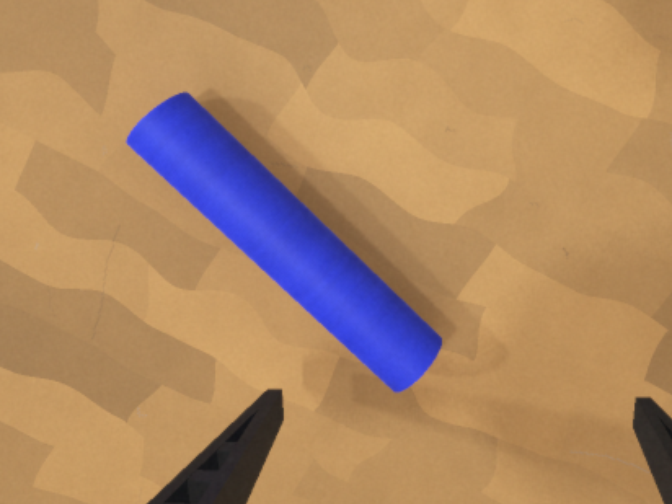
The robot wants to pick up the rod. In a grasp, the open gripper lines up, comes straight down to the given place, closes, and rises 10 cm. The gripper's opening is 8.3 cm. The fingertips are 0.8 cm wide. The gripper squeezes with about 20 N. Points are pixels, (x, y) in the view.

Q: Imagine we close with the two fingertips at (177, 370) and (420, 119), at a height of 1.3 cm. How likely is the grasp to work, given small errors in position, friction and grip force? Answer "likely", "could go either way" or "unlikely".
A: could go either way
